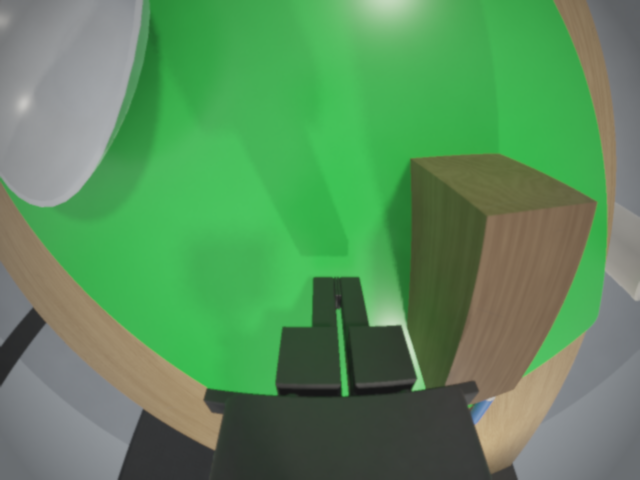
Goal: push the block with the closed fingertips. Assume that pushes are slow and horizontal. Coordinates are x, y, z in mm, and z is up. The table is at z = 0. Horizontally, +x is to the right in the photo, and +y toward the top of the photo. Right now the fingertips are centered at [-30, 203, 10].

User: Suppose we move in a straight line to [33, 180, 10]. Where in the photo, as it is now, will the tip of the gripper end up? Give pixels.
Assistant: [437, 310]

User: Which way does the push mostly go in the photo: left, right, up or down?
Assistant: right

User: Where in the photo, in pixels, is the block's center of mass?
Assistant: [478, 288]

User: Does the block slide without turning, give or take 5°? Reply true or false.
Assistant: false

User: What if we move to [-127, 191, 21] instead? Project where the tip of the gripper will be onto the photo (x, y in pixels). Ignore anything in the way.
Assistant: [164, 308]
